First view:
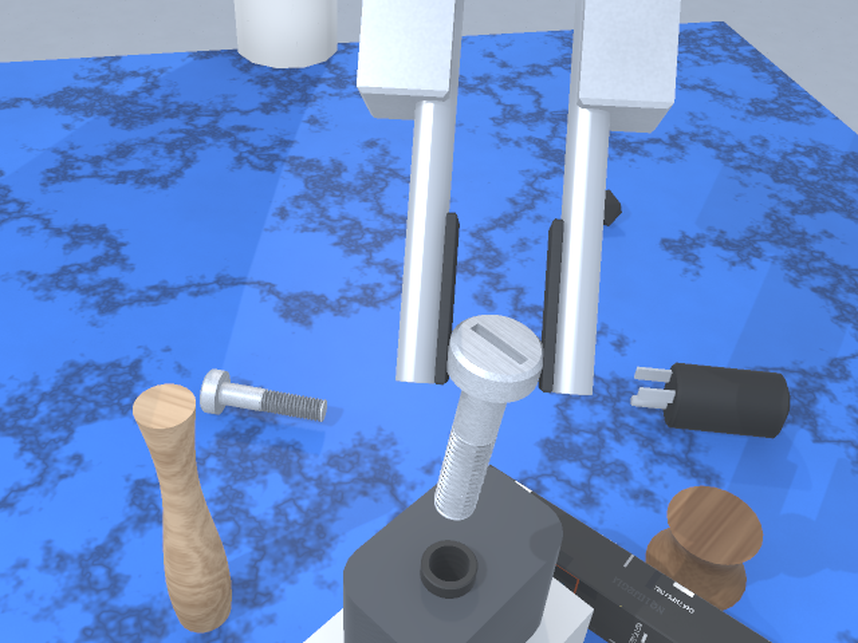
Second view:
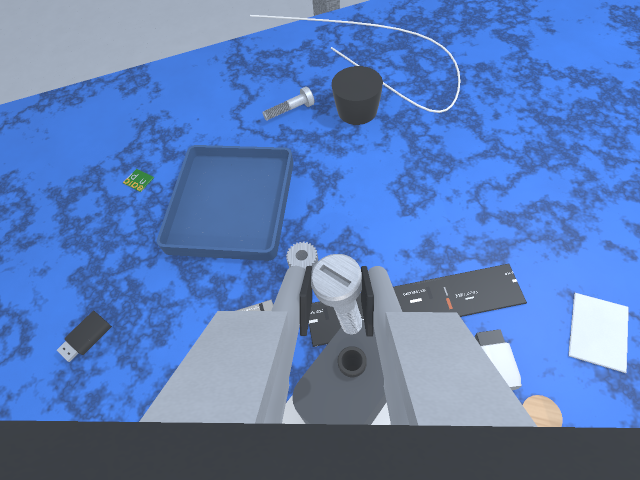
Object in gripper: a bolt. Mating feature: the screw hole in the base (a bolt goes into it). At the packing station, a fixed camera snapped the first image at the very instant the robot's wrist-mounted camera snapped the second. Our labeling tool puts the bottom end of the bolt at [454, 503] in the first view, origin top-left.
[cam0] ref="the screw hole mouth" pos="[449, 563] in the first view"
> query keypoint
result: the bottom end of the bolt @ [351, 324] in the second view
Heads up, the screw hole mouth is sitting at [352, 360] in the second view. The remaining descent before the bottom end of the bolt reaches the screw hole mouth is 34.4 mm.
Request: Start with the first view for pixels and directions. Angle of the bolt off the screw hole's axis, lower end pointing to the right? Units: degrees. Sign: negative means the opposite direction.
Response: -5

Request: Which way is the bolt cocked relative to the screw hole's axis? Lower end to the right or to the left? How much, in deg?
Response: left, 5°

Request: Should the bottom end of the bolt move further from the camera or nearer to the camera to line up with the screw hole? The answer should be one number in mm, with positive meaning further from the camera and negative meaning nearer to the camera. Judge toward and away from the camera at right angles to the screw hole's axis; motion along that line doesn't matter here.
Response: 6.9
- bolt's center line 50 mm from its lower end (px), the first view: [497, 350]
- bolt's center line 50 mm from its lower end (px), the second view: [335, 277]
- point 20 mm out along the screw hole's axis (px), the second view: [351, 348]
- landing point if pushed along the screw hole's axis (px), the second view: [353, 347]
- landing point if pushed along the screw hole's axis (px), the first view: [444, 585]
